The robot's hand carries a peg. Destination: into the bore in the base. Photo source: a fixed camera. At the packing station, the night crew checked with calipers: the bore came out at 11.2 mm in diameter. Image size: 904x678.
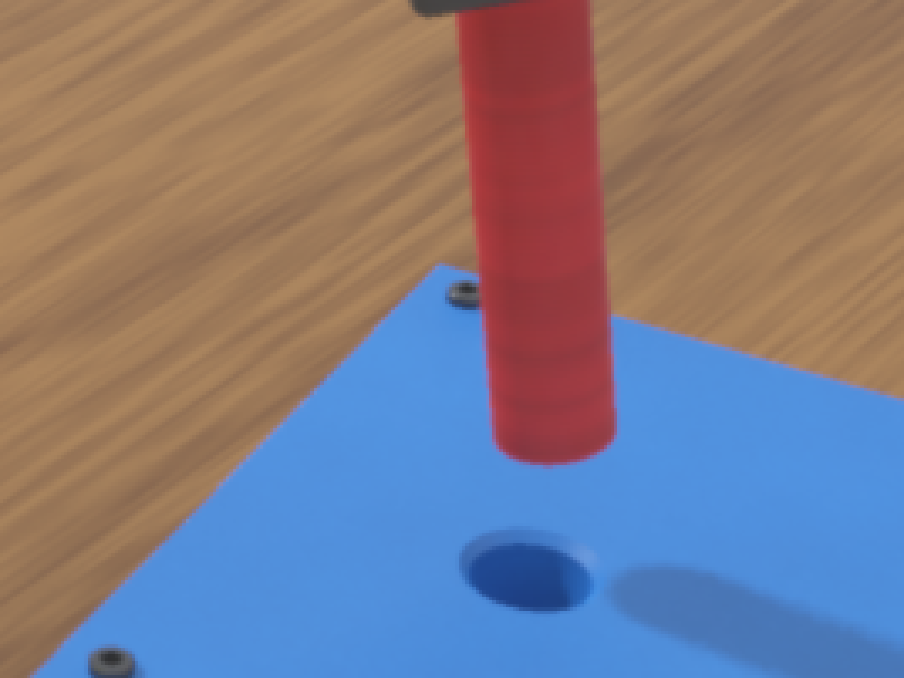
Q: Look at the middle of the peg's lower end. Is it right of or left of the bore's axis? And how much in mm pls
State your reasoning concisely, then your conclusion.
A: Tip at x=554, y=431, bore at x=532, y=569
Gap along the axis ≈ 13.4 mm
Pushed straight in, it lands at x=536, y=555
Its miss has a component of 2.8 px right
Scale that way ≈ 11.25 px/mm
Offset = 2.8 / 11.25 = 0.2 mm
Answer: 0.2 mm right
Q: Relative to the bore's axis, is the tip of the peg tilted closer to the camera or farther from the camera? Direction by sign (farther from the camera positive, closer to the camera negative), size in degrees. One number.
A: 3
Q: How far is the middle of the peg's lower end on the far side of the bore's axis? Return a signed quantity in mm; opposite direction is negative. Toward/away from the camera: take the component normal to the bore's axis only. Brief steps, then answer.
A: Tip at x=554, y=431, bore at x=532, y=569
Gap along the axis ≈ 13.4 mm
Pushed straight in, it lands at x=536, y=555
Its miss has a component of 14.5 px farther from the camera
Scale that way ≈ 6.2 px/mm
Offset = 14.5 / 6.2 = 2.3 mm
Answer: 2.3
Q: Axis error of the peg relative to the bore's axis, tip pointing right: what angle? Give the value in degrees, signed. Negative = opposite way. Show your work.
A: Tip at x=554, y=431
30 mm back along its center line: x=532, y=134
If it were straight, that would be at x=598, y=128
The difference has a component of 64.5 px left
At about 12.2 px/mm, that's 64.5 / 12.2 = 5.3 mm
Its tail end leans asin(5.3 / 30) = 10° that way, so its tip points right
Answer: 10
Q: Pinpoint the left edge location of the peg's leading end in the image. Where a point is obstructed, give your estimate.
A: x=492, y=432
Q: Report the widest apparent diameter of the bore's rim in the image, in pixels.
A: 125
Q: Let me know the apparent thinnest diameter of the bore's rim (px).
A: 69
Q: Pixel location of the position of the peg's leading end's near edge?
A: x=550, y=466
